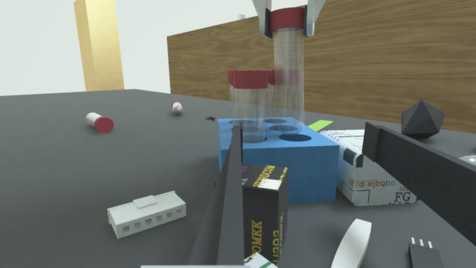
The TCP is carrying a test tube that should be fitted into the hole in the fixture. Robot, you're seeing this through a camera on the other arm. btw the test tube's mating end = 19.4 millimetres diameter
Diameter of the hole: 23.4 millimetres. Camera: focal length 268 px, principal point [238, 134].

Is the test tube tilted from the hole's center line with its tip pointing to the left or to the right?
Right
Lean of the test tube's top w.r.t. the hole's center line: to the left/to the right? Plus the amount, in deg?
Left, 3 deg
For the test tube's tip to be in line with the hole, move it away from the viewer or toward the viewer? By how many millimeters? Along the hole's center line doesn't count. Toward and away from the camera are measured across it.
Hard to tell from this view: probably between 15 mm toward and 2 mm toward. I'd look again from closer, or from another side.
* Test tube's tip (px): [290, 135]
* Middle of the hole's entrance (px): [294, 137]
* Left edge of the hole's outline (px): [278, 136]
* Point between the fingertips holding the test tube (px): [286, 36]
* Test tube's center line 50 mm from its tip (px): [288, 64]
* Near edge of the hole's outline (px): [294, 141]
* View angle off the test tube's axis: 76 deg
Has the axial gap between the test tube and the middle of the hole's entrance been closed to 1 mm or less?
Yes
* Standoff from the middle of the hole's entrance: 0 mm
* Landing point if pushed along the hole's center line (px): [290, 135]
